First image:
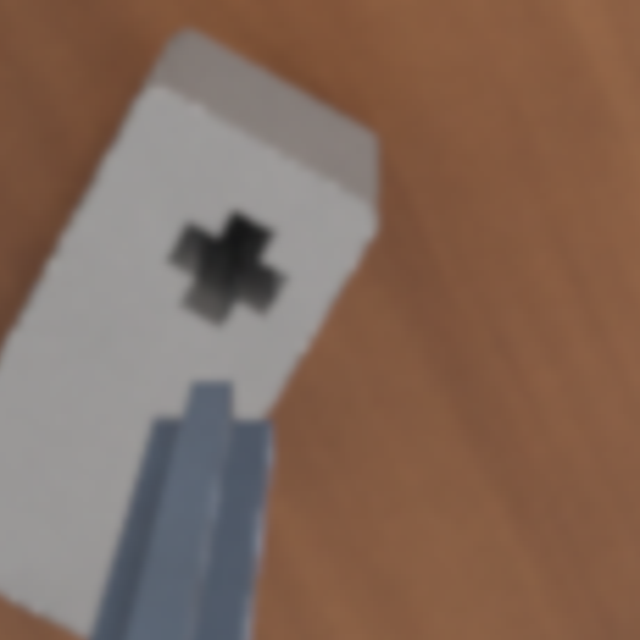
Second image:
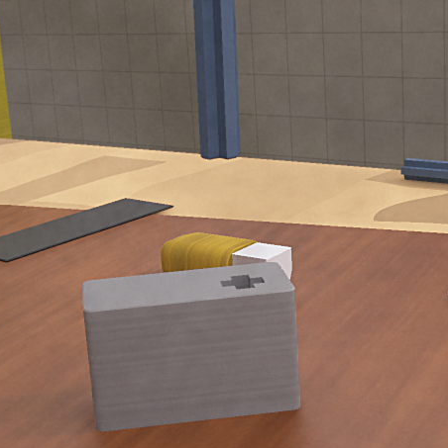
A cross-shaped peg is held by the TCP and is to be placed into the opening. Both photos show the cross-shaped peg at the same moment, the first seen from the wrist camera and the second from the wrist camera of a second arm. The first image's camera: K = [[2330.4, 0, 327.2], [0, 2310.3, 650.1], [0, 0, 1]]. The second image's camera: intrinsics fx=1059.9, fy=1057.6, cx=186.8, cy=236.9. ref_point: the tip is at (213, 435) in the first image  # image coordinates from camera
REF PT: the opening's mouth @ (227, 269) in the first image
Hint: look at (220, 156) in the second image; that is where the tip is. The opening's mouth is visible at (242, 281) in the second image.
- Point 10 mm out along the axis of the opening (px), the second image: (240, 248)
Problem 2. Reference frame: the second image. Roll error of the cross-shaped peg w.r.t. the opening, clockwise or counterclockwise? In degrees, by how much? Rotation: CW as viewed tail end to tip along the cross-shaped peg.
Counterclockwise, 29°
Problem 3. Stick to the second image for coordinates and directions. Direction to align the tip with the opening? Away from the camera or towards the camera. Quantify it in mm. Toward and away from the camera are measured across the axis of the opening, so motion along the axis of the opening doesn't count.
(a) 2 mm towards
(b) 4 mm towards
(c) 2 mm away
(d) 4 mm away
d
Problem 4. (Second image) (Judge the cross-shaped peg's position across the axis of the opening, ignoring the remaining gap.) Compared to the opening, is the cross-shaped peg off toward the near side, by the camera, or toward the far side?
Toward the near side, 4 mm.
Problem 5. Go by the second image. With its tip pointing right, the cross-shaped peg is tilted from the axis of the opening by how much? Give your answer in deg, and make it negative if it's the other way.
-1
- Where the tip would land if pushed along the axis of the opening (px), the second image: (229, 287)
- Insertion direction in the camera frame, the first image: [0.03, -0.41, 0.91]
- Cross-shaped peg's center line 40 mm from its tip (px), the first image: (180, 597)
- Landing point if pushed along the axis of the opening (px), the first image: (239, 321)
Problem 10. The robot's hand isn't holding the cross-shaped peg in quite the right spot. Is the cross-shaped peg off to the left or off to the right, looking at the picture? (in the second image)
It's off to the left.
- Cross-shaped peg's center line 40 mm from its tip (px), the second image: (214, 6)
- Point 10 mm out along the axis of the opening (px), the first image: (220, 294)
